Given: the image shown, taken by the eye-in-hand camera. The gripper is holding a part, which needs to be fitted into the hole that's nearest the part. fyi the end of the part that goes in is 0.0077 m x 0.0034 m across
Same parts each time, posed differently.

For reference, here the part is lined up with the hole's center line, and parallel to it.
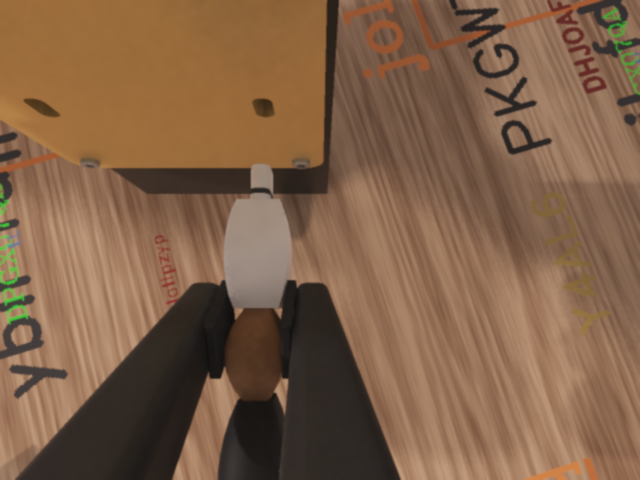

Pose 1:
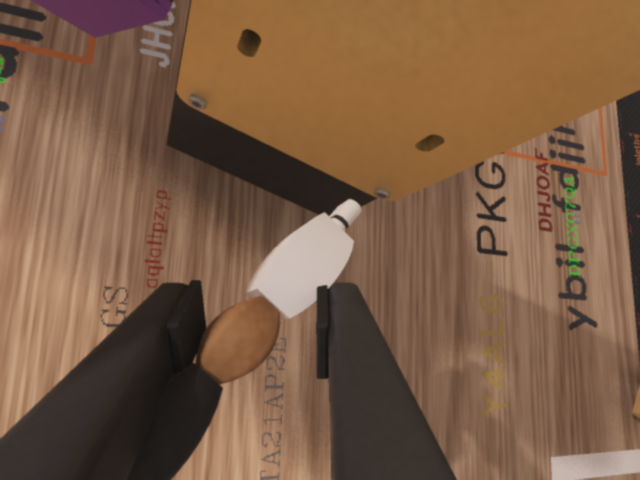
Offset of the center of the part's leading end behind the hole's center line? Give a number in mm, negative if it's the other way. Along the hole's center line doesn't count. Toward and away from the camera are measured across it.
-3.2
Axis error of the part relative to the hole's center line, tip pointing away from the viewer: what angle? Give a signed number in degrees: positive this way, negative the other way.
10
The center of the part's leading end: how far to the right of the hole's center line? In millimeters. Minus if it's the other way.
-11.4
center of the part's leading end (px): (349, 208)
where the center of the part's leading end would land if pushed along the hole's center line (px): (378, 120)

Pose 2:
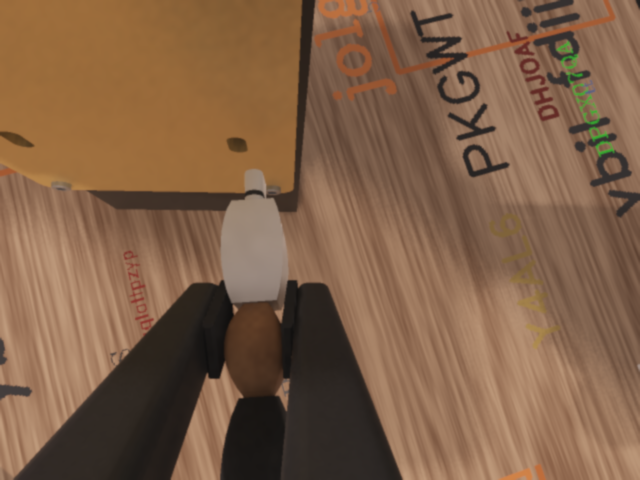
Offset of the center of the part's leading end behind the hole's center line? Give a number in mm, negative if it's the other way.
-1.3
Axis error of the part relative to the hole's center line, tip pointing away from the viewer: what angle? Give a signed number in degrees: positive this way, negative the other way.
10
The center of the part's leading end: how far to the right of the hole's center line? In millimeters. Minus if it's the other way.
3.6
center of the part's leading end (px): (255, 178)
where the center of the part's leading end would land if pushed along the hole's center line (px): (256, 144)

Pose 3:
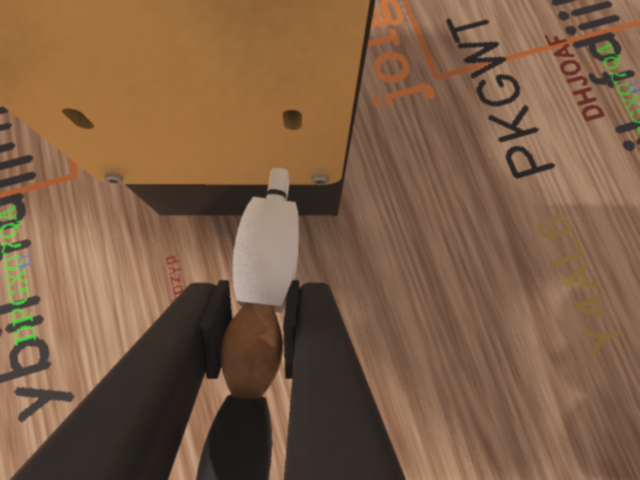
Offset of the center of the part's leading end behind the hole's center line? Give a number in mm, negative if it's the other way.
0.3
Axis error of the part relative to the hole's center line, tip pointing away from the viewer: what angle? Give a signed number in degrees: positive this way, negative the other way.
2
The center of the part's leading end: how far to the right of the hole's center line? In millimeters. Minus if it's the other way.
-2.1
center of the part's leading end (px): (280, 176)
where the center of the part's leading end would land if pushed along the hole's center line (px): (281, 120)

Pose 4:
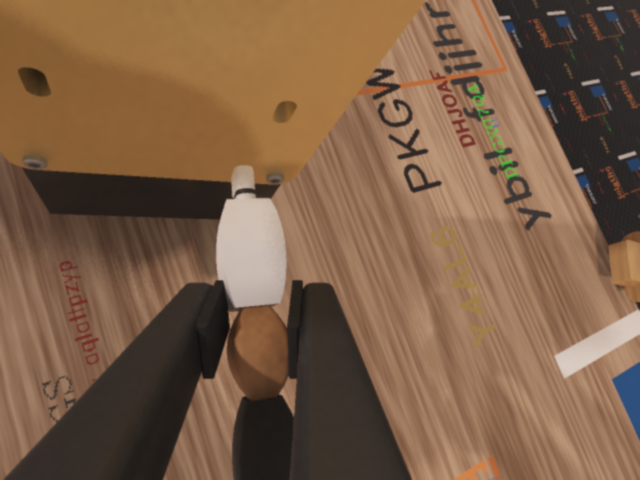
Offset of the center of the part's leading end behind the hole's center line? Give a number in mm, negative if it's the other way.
1.0
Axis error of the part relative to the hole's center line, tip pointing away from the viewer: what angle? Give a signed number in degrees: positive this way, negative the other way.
-3
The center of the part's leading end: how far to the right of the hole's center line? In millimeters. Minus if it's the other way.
-8.4
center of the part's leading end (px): (241, 172)
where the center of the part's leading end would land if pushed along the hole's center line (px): (239, 115)

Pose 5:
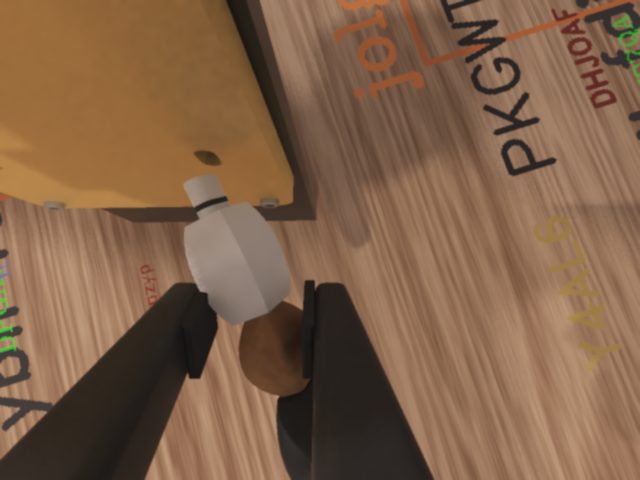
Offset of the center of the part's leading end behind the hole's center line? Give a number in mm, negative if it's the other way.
-0.8
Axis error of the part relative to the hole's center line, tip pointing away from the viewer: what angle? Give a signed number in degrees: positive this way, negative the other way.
-6
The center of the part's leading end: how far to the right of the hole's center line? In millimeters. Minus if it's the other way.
-1.3
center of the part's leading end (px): (199, 178)
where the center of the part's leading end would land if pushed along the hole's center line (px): (200, 156)

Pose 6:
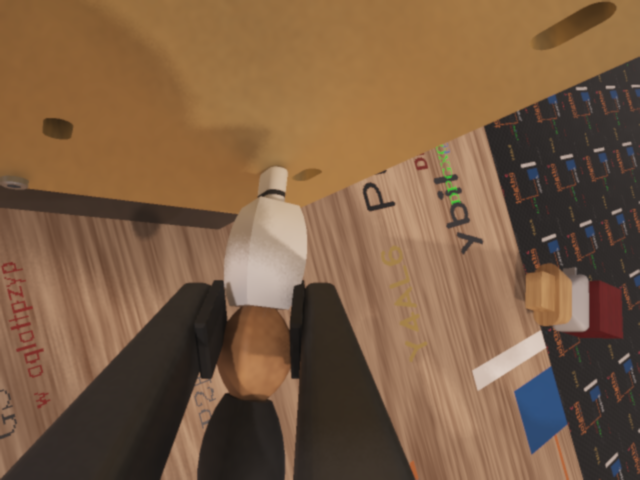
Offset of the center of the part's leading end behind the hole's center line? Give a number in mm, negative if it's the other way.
-1.9
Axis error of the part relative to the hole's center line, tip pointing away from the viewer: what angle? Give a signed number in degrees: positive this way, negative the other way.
2
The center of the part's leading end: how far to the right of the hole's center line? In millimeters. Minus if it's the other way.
-6.1
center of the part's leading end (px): (273, 173)
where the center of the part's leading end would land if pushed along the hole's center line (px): (273, 171)

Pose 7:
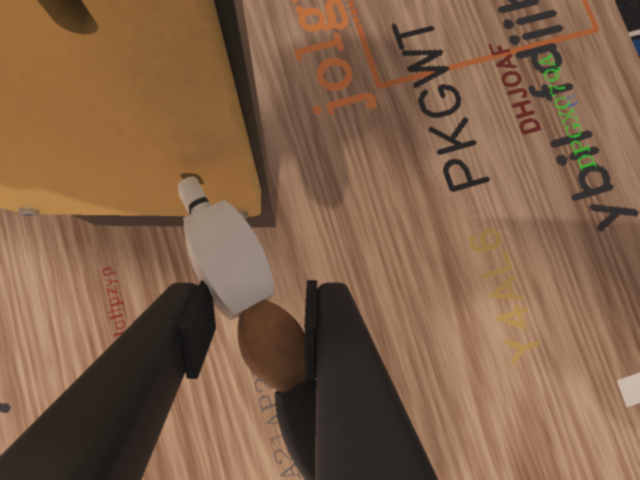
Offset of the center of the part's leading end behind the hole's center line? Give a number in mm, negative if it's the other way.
-6.6
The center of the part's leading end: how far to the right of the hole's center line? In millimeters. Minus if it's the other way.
-0.9
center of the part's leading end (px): (187, 186)
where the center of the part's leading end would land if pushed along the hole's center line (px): (187, 168)
